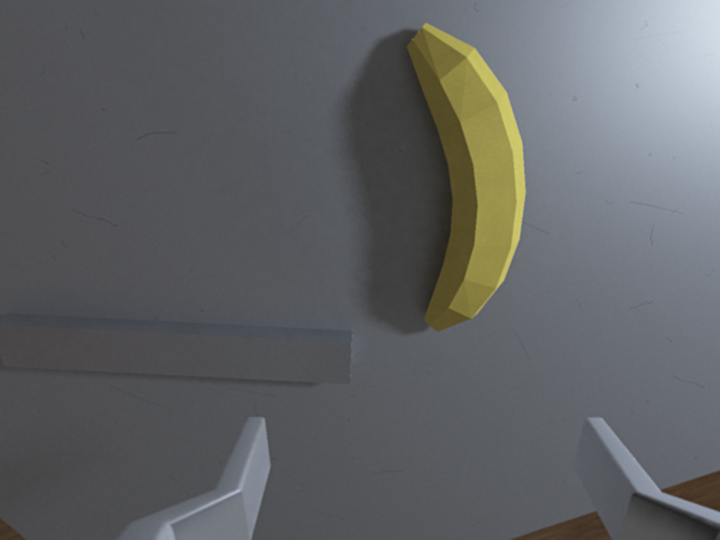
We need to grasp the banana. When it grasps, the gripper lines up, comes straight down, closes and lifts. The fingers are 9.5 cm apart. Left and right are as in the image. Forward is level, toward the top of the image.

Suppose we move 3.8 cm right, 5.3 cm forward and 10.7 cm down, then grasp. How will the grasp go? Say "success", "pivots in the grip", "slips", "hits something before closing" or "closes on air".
success

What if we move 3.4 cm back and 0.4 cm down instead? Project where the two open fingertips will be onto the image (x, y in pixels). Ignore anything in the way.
(278, 509) and (553, 511)

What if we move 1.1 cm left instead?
(232, 442) and (542, 444)
